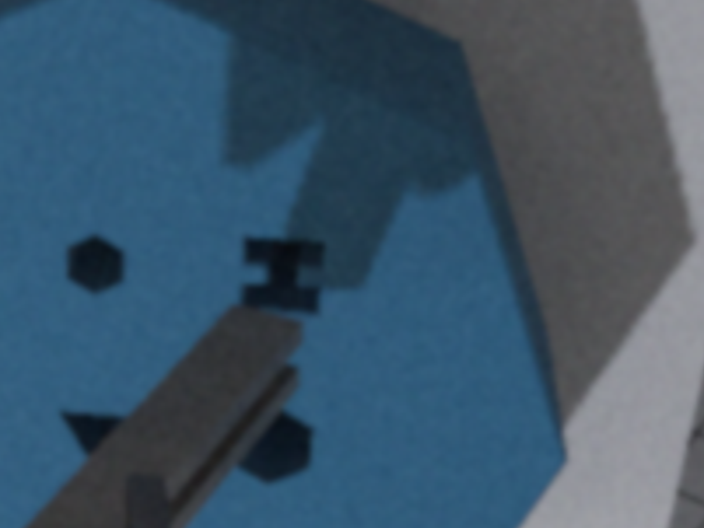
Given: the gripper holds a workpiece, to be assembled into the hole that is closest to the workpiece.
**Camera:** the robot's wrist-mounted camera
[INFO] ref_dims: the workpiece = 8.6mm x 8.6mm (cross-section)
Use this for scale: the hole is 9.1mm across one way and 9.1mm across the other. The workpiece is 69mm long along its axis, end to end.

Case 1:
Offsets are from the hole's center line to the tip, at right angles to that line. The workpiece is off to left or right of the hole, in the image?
Left
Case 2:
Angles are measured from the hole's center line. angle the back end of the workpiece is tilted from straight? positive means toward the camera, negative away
-4°
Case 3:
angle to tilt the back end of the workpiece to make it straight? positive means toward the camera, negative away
+4°
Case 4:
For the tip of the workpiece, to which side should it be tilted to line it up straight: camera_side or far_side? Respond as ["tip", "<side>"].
["tip", "far_side"]
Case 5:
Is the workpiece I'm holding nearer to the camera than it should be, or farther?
It's farther than it should be.
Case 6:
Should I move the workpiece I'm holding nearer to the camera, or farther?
I should move it nearer.
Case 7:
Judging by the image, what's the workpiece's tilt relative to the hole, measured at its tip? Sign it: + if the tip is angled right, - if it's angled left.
19°
